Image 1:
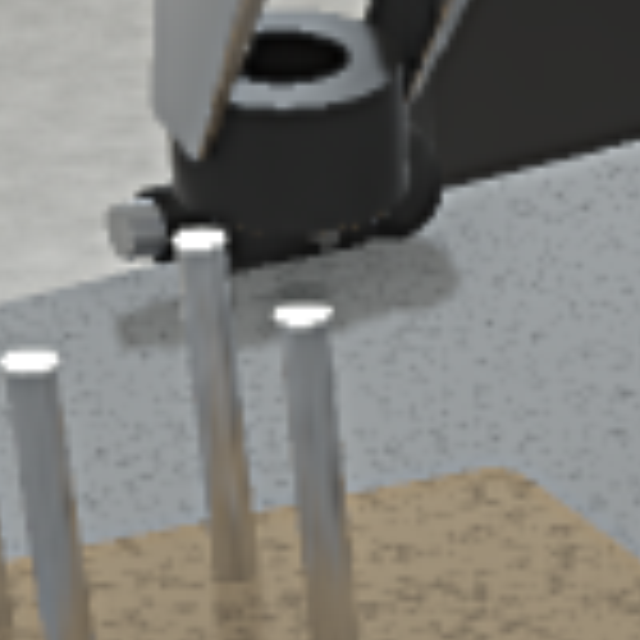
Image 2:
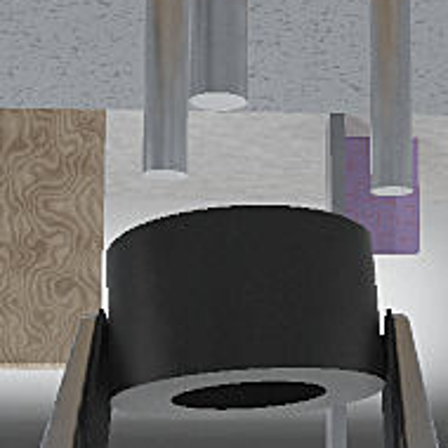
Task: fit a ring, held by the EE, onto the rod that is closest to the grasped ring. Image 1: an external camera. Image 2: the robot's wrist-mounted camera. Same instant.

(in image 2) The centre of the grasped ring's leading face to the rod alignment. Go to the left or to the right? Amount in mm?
2.9 mm left
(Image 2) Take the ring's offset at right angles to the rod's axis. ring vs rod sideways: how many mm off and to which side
2.9 mm, right
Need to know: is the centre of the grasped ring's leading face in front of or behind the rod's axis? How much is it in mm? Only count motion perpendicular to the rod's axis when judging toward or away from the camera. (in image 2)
4.8 mm in front
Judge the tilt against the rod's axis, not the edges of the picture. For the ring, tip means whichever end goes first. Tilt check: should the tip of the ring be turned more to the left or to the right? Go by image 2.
right
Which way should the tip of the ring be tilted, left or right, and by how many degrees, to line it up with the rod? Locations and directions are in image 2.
Right, 3.6 degrees
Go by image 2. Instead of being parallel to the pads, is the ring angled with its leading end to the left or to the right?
Left
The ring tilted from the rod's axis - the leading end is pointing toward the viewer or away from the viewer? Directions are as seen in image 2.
Away
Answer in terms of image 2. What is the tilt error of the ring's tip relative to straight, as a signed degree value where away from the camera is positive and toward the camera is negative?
+8.0°
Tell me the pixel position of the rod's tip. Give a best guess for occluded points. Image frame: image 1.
x=302, y=314
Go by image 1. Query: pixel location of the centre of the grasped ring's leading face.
x=291, y=183
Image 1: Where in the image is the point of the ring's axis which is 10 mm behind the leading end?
x=286, y=115
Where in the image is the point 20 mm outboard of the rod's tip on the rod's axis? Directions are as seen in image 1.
x=288, y=175
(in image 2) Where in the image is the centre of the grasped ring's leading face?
x=240, y=250
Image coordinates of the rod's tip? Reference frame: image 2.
x=218, y=101
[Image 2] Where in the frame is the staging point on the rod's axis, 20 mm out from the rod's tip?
x=217, y=253
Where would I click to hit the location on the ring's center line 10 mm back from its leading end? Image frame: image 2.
x=244, y=328
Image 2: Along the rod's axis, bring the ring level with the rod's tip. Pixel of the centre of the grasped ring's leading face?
x=241, y=90
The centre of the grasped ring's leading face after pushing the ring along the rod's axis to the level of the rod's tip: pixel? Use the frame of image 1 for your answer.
x=305, y=326
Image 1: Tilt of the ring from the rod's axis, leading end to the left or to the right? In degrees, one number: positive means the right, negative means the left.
-1.4
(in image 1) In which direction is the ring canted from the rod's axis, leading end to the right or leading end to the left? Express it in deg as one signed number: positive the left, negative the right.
1.4
